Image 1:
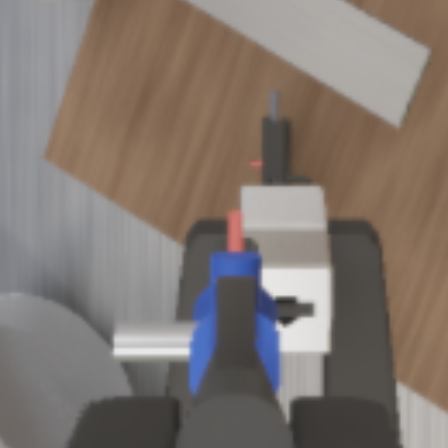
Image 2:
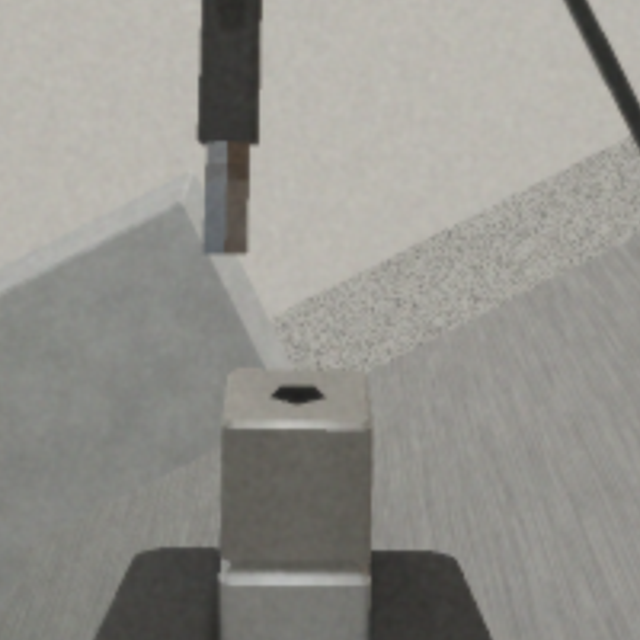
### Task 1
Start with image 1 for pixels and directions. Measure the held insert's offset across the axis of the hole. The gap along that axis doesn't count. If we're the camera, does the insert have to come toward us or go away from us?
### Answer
away from us

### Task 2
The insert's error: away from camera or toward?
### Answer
Toward the camera.

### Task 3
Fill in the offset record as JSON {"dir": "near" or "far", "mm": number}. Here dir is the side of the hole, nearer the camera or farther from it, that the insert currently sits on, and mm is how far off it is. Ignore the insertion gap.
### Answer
{"dir": "near", "mm": 9.1}

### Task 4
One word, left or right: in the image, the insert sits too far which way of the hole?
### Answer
left

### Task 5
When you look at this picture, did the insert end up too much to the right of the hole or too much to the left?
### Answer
left

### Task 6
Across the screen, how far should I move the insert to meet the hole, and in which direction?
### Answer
5.5 mm to the right

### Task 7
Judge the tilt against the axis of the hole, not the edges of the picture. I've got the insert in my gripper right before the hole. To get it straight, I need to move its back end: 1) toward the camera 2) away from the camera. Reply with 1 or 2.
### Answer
2
